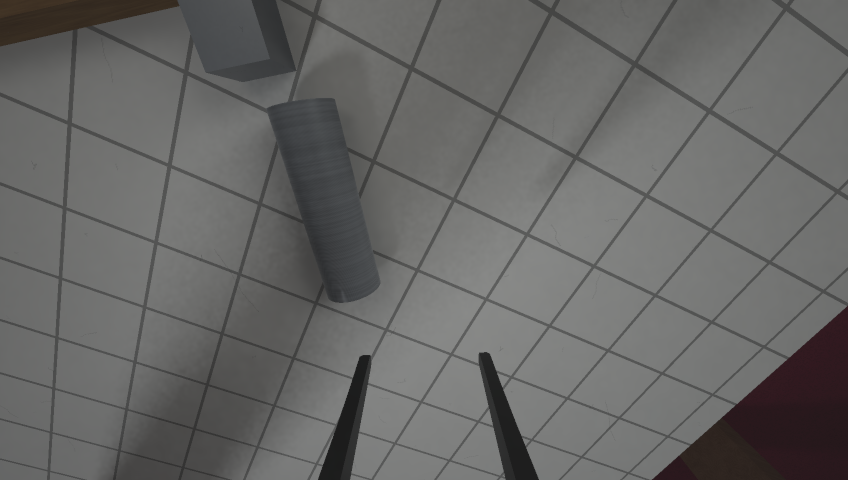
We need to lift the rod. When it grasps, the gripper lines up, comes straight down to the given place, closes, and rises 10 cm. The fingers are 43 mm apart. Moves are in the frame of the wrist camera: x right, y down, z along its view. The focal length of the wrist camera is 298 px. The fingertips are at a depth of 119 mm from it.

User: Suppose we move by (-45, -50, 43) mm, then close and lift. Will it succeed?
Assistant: Yes.
